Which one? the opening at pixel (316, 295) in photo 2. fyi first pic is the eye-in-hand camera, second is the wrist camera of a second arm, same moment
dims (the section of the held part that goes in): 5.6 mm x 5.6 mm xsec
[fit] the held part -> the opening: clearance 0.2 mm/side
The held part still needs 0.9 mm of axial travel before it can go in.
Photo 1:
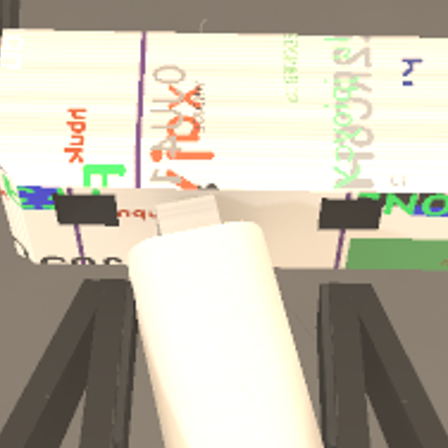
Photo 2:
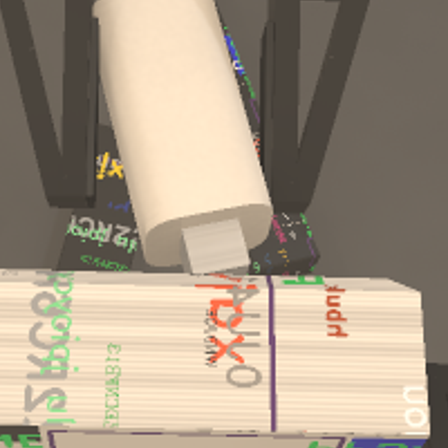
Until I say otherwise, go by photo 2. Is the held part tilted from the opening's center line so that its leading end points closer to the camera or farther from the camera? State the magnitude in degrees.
3.1° farther

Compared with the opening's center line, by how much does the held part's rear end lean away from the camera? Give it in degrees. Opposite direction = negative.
-3.1

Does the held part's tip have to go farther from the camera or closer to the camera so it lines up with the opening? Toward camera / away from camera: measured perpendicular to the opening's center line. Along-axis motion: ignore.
farther

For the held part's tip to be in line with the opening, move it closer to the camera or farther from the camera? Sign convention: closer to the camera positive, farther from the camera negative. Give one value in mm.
-1.9

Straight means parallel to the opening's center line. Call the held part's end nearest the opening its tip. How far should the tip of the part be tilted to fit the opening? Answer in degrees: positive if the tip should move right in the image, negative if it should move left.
-13.5°

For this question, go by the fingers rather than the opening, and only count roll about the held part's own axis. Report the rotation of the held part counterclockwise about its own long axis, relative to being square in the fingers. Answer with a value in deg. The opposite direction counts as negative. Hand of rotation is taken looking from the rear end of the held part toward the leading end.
+0.2

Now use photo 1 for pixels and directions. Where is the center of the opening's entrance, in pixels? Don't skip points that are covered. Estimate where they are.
[86, 210]

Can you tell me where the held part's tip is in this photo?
[184, 214]

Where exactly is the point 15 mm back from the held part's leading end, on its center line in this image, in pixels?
[219, 354]

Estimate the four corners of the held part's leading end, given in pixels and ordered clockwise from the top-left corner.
[154, 204], [213, 193], [213, 224], [157, 235]

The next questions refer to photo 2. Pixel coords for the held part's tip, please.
[220, 281]

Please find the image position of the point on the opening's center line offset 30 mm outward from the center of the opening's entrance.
[307, 40]

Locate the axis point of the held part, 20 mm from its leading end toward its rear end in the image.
[174, 106]

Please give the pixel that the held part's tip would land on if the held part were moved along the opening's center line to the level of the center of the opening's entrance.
[220, 289]

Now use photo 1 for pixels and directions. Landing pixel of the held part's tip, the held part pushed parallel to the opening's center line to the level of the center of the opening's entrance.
[185, 206]

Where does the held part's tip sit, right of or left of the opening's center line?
right
